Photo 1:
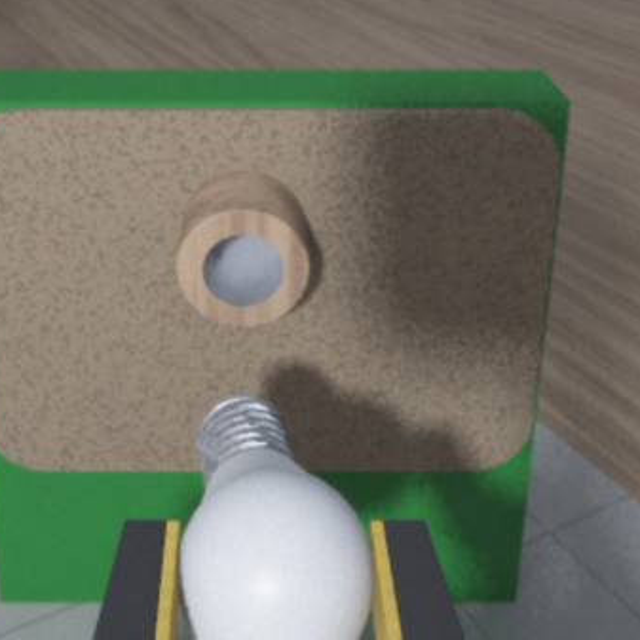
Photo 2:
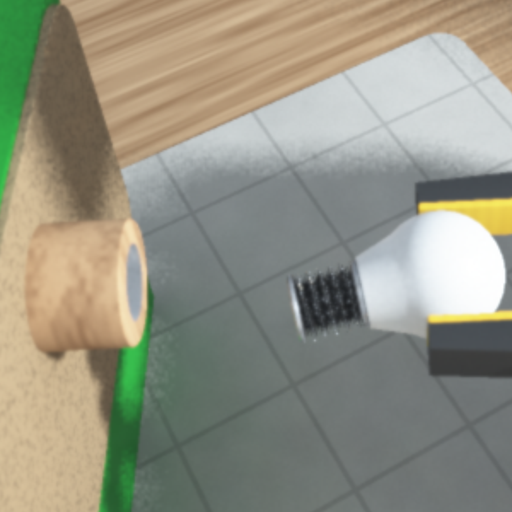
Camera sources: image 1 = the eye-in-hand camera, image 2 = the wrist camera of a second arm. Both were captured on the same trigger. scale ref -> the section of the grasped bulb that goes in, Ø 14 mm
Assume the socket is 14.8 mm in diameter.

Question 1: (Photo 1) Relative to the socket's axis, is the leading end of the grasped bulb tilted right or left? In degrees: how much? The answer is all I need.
Left, 9 degrees
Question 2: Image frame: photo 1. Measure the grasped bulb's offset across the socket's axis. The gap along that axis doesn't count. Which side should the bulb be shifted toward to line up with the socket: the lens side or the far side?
the lens side
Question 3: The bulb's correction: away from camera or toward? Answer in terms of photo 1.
Toward the camera.
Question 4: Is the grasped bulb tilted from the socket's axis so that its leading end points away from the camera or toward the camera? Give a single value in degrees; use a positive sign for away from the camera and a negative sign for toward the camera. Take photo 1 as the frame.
3
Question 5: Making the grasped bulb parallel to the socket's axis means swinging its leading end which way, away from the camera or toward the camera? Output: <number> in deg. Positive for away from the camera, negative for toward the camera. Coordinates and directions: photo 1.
-3
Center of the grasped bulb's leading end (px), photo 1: (240, 432)
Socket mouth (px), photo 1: (243, 270)
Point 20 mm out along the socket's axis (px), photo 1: (242, 334)
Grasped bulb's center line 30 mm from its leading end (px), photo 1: (275, 574)
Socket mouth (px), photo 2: (134, 281)
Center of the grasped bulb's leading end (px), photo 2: (293, 308)
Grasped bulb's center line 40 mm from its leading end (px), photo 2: (490, 263)
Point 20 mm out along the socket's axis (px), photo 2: (239, 275)
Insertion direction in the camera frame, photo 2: [-1.00, 0.06, 0.02]
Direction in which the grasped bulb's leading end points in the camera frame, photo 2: [-0.98, 0.21, -0.05]
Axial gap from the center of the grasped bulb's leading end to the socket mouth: 29.2 mm
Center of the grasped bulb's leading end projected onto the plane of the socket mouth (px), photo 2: (145, 317)
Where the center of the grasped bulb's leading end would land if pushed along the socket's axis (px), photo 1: (241, 327)
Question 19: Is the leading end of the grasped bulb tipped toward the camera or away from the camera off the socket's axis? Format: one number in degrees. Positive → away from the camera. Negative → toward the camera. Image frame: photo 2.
-2
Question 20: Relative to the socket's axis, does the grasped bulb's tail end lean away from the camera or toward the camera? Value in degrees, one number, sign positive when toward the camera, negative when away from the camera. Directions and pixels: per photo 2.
-2
